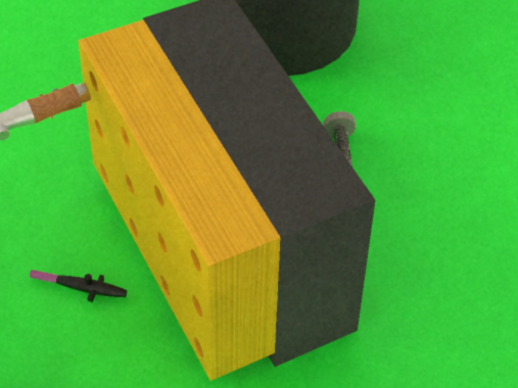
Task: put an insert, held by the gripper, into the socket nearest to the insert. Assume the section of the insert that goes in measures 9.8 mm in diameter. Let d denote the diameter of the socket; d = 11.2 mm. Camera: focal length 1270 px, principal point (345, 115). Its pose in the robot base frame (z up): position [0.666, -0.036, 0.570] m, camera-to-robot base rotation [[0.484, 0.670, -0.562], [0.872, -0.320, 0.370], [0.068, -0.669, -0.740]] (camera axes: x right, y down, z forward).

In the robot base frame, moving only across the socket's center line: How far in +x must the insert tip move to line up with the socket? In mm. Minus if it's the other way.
-3

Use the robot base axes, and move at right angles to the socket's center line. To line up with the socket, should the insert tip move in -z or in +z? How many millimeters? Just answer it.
+z, 3 mm

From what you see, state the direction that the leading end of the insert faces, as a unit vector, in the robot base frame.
[0.00, 1.00, 0.04]

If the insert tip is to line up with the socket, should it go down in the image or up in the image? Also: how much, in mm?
Up, 4 mm

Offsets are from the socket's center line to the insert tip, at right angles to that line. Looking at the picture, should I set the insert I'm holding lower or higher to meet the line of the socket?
higher

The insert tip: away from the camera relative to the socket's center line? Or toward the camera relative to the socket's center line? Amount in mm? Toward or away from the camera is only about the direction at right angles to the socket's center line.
Can't tell exactly from this view: somewhere between 6 mm toward and 5 mm away. A closer look or another angle would help.

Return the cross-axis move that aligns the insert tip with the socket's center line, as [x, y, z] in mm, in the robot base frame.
[-2.6, 0.0, 2.7]

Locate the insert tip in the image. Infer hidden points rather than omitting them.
(87, 91)

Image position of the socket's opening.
(93, 81)

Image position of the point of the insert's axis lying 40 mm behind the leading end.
(11, 119)

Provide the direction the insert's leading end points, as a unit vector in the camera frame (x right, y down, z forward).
[0.87, -0.35, 0.34]

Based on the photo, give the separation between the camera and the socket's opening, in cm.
65.5 cm

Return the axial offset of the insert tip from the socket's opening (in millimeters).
5 mm

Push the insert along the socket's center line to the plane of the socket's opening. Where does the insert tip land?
(96, 88)

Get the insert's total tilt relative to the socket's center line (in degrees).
2 deg
